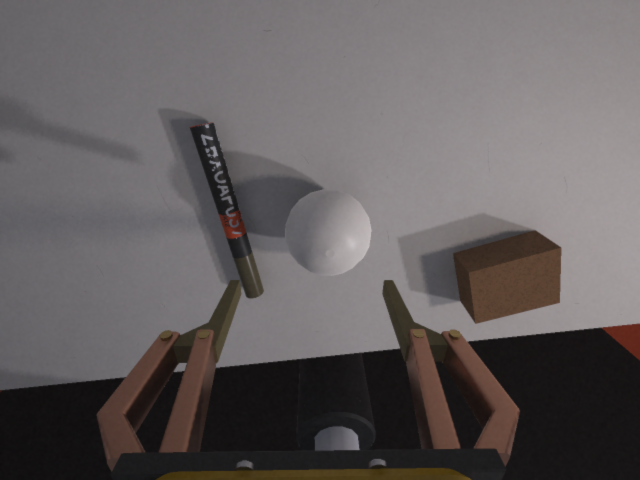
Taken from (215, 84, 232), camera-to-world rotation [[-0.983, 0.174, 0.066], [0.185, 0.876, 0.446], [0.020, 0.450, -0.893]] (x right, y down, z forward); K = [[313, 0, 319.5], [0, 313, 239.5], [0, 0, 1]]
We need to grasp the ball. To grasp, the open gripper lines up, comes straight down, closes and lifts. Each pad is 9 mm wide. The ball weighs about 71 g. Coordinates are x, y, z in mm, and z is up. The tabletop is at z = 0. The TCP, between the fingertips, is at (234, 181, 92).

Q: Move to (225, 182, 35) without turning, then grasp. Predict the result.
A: It's held firmly, and lifts cleanly.

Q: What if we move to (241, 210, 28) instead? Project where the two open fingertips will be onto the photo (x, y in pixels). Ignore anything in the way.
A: (261, 269) and (361, 269)

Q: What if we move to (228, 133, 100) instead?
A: (218, 209) and (390, 210)

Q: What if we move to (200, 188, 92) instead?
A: (306, 287) and (446, 287)

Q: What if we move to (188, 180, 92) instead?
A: (324, 271) and (468, 271)
